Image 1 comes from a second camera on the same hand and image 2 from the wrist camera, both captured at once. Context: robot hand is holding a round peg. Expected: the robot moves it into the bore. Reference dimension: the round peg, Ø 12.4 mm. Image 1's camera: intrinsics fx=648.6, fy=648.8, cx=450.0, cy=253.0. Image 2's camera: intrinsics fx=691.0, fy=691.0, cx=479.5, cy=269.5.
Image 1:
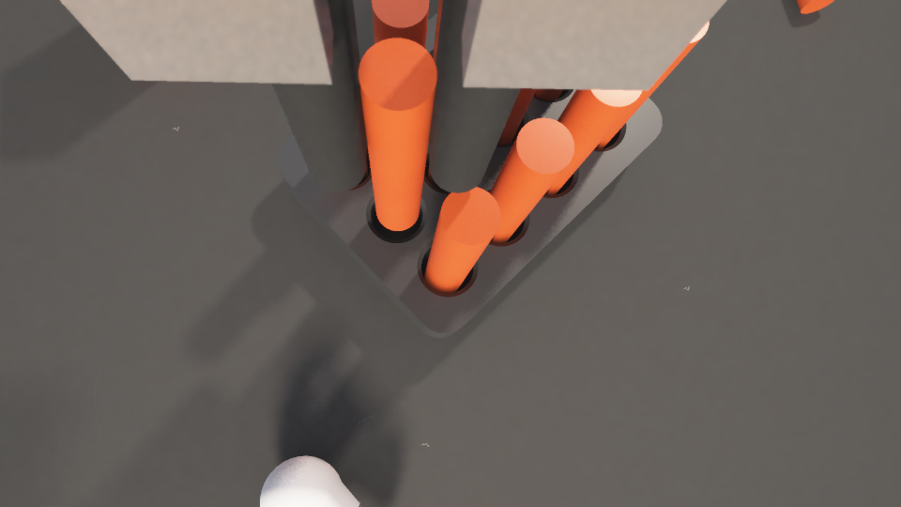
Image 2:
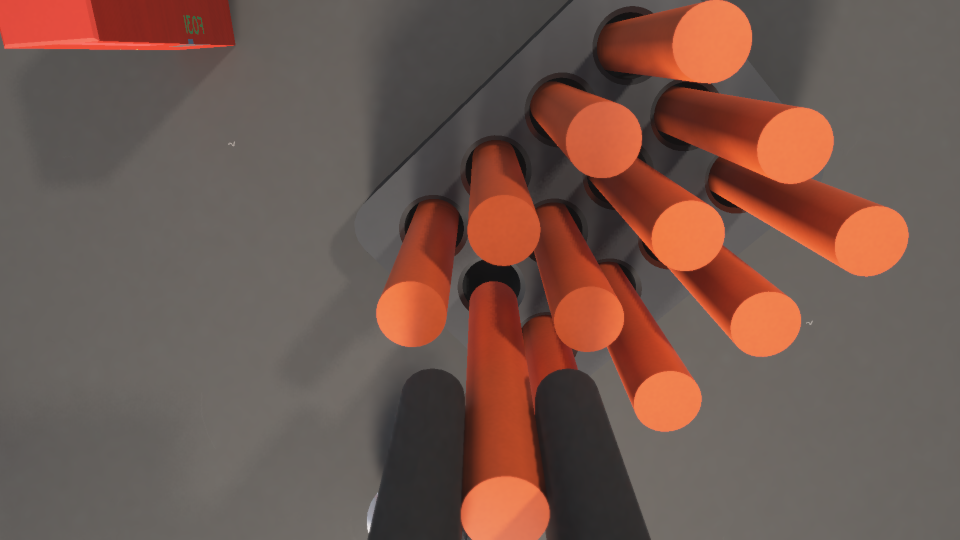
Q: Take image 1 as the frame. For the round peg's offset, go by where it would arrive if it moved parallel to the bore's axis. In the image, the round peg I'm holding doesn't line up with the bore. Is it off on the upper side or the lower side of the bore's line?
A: lower
